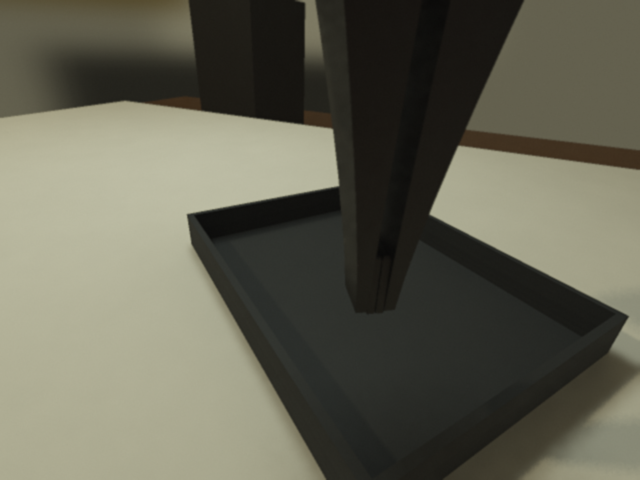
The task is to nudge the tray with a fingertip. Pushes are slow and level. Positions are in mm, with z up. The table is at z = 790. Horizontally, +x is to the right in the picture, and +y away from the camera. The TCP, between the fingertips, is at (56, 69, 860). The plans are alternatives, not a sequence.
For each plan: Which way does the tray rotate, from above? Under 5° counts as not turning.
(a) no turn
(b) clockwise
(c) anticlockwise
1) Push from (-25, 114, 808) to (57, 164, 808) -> a
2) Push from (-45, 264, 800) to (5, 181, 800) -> c
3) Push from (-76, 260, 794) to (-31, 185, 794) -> c
